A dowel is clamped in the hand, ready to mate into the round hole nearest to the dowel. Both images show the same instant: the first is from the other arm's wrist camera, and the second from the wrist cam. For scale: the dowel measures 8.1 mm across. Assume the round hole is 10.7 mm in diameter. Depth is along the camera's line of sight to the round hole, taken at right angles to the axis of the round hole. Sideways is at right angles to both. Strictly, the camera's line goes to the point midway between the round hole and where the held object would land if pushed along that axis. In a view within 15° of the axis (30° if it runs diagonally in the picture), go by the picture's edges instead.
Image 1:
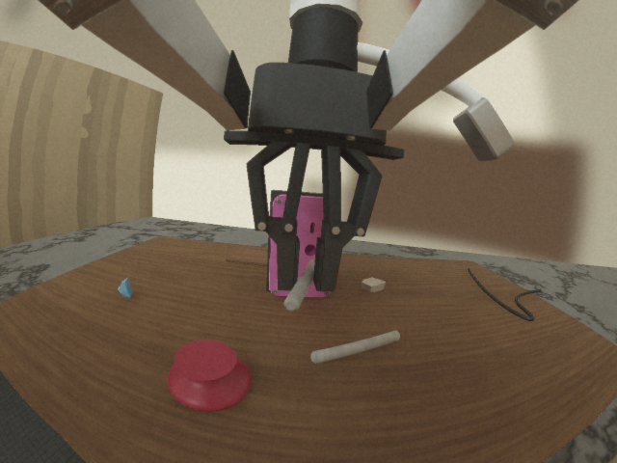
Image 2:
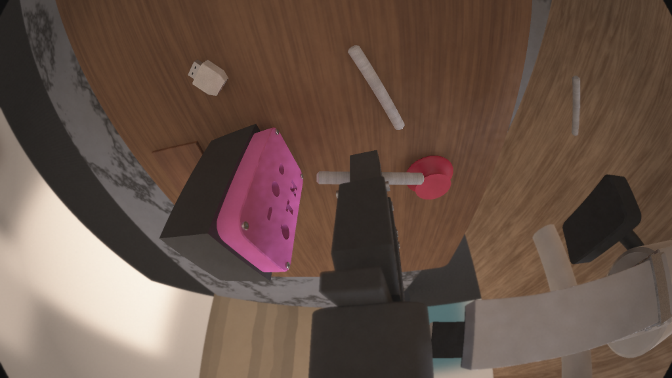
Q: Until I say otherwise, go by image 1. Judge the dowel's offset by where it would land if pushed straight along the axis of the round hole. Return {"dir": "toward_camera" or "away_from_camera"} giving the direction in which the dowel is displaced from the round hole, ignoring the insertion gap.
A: {"dir": "away_from_camera"}

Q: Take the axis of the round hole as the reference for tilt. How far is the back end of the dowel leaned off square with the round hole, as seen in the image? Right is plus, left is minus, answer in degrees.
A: -17°
